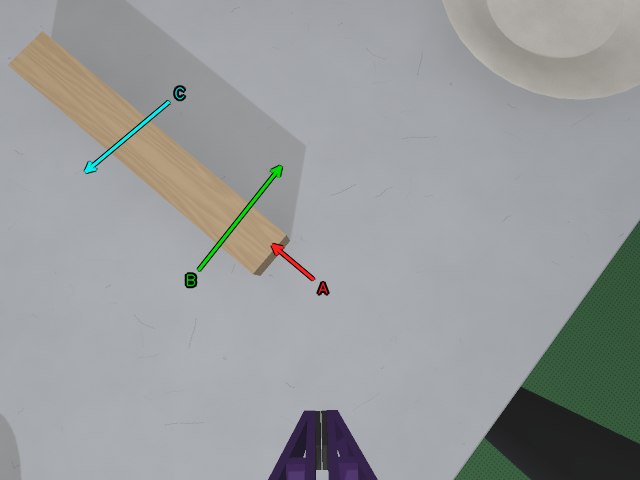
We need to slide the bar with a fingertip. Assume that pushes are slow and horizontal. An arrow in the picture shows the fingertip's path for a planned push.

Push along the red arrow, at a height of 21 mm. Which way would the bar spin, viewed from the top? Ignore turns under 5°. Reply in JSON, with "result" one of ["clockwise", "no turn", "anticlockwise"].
{"result": "no turn"}

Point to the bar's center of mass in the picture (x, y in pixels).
(153, 155)
